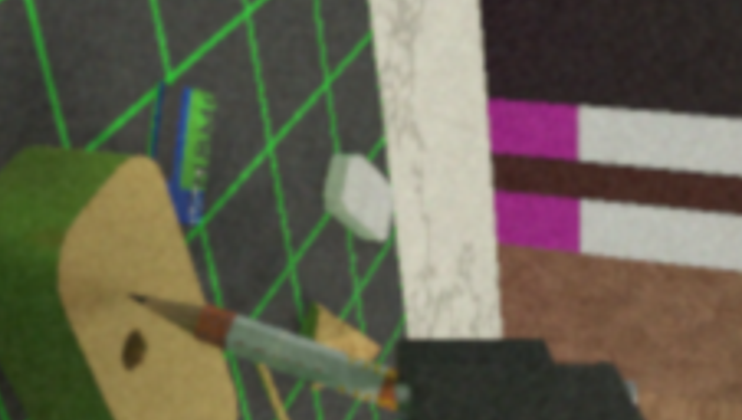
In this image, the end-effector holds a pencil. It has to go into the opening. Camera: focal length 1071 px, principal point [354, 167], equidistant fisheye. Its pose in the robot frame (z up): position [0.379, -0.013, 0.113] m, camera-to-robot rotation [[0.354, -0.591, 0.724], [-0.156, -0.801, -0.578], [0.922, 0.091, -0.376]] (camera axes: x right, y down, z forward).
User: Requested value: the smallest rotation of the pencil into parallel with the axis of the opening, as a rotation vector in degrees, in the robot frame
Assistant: [-20, -4, 0]

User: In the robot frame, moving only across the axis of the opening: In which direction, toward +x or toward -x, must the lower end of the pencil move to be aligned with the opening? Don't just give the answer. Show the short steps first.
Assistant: Move toward the bottom of the picture ≈ 10.0 mm, along [-0.76, -0.65, 0.00]
Move away from the viewer ≈ 6.4 mm, along [0.65, -0.76, 0.00]
x: 10.0 × -0.76 + 6.4 × 0.65 = -3.4 mm
=> -x

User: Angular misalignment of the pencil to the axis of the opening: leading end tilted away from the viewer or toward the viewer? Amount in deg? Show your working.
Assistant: If it were straight, the pencil would be seen about 57° from end-on
It's seen about 75° from end-on
Its back end leans 75 - 57 = 18° away from the viewer, so its leading end points toward the viewer
=> 18° toward

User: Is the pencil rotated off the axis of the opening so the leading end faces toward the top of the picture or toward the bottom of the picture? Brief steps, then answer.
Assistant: Leading end at [127, 294]
30 mm back along its center line: [279, 350]
If it were straight, that would be at [272, 320]
The difference has a component of 27.5 px toward the bottom of the picture
At about 5.66 px/mm, that's 27.5 / 5.66 = 4.9 mm
Its back end leans asin(4.9 / 30) = 9° that way, so its leading end points toward the top of the picture
=> up

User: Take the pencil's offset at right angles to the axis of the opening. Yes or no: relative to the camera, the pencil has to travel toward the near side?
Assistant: No

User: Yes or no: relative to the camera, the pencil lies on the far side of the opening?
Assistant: No

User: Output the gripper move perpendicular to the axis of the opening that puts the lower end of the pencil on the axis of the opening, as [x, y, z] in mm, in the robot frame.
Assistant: [-3.5, -11.4, 0.0]

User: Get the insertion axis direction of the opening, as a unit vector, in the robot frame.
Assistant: [0.00, 0.00, -1.00]

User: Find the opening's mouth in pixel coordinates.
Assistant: [134, 350]

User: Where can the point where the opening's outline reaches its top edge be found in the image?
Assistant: [138, 330]

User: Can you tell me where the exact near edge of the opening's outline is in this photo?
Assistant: [123, 348]

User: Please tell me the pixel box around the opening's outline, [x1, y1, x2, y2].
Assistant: [123, 330, 146, 370]

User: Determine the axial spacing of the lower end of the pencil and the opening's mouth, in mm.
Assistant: 0.3

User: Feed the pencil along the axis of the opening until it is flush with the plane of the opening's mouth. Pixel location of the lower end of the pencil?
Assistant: [126, 294]
